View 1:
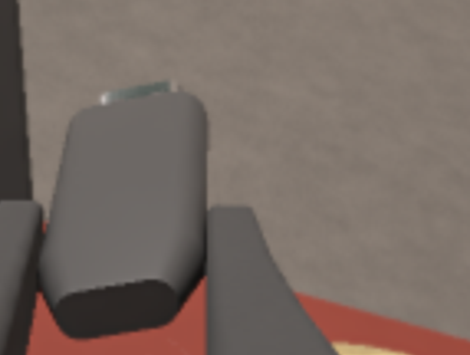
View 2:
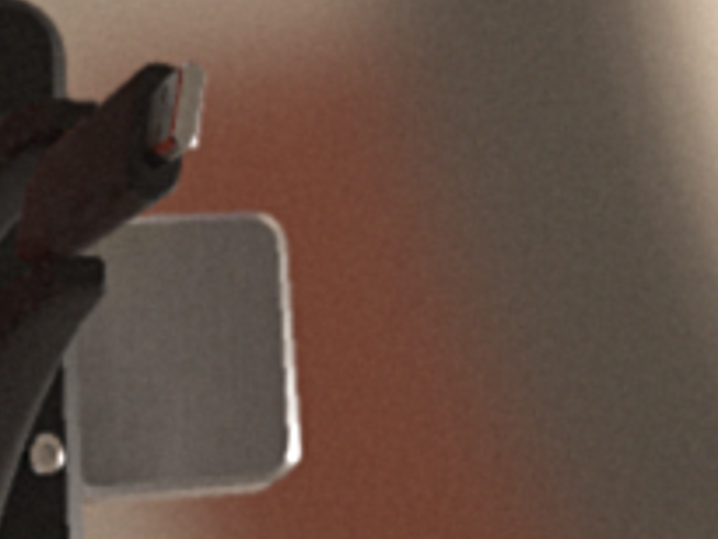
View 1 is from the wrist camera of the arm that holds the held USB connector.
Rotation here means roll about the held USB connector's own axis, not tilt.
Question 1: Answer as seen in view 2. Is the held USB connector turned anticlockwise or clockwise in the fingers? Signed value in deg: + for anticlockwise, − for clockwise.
-12
